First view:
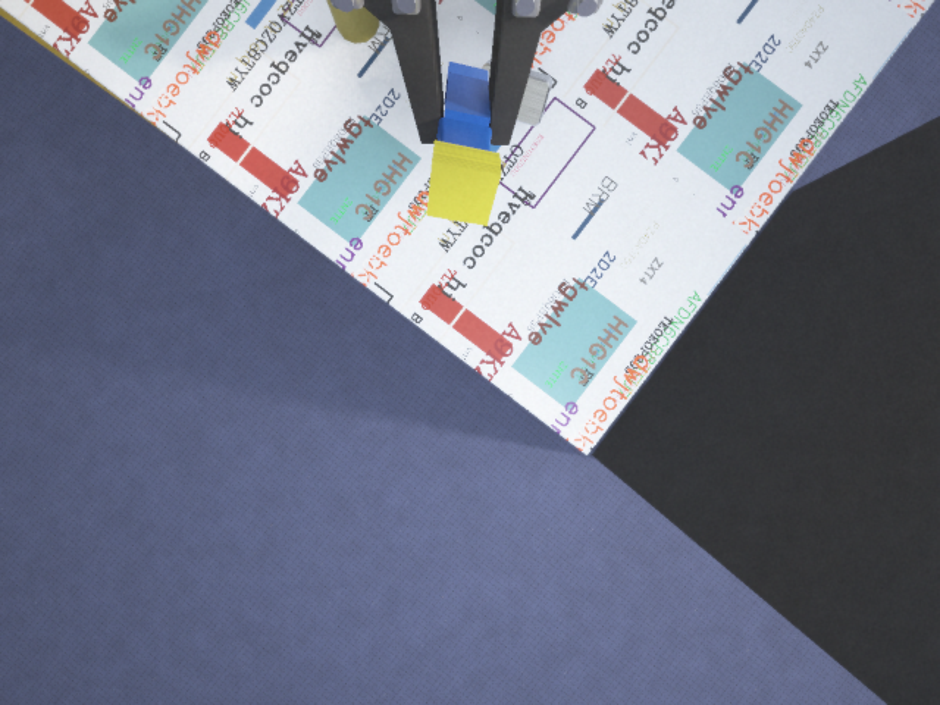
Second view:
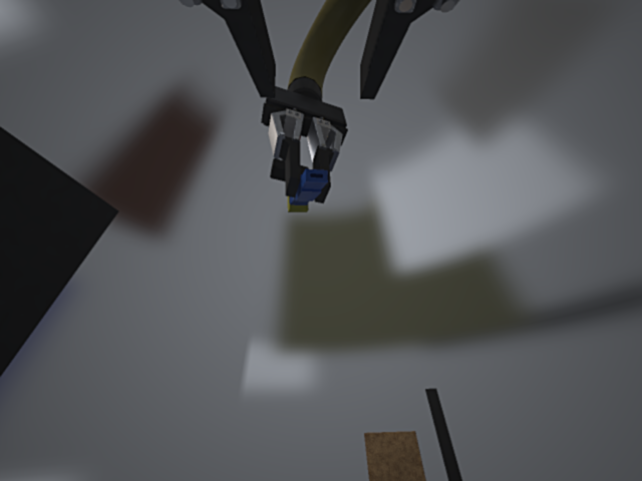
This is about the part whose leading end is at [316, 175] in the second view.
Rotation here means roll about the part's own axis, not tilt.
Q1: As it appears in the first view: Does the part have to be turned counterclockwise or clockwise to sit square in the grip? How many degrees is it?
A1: 9.7 deg counterclockwise
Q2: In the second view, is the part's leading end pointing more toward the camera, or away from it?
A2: Toward
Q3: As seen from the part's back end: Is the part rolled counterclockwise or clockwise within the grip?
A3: Clockwise
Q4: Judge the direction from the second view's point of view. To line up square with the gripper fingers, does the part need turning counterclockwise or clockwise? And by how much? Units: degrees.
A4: 9.7 deg clockwise
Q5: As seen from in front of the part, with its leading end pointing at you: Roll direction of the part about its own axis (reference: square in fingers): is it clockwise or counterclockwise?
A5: Counterclockwise
